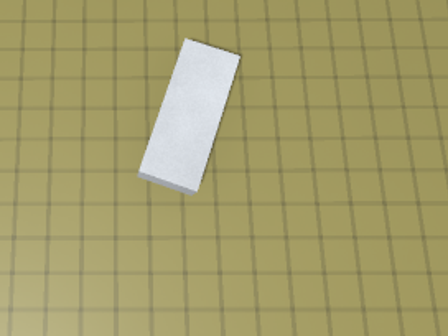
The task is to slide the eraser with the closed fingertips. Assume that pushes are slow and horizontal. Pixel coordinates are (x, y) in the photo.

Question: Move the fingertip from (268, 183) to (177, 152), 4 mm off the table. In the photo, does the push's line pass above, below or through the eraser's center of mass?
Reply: Below it

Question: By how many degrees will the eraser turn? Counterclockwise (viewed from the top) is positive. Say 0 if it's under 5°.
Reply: -37
